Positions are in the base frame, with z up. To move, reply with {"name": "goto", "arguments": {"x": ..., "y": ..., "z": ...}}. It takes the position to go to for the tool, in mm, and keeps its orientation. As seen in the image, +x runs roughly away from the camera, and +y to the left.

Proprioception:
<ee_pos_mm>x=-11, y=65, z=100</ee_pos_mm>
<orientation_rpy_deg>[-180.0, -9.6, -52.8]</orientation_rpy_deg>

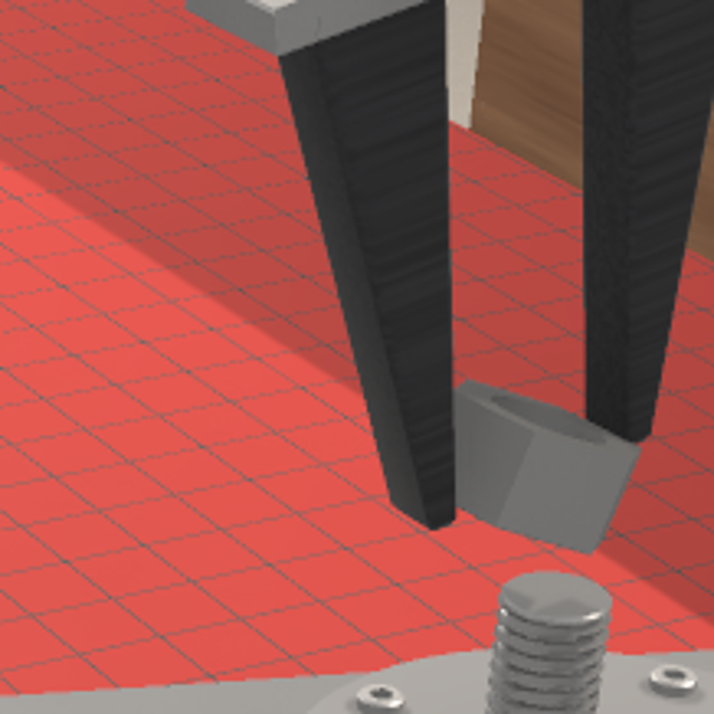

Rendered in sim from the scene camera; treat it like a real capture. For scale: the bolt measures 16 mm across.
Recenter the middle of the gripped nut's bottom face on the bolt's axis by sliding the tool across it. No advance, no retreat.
{"name": "goto", "arguments": {"x": -7, "y": 57, "z": 100}}
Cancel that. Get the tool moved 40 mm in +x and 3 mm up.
{"name": "goto", "arguments": {"x": 29, "y": 65, "z": 103}}
